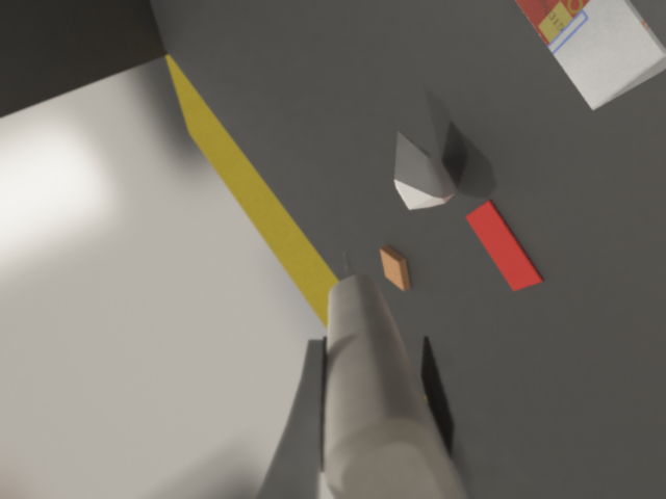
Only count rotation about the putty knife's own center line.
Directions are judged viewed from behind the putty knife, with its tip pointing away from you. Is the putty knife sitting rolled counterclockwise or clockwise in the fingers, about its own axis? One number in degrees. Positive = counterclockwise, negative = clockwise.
+26
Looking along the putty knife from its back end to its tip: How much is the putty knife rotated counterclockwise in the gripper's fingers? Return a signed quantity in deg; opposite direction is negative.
+26
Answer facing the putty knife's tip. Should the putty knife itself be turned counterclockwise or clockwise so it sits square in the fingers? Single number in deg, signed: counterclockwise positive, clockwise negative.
+26
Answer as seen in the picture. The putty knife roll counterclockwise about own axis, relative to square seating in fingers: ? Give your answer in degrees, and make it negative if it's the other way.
+26
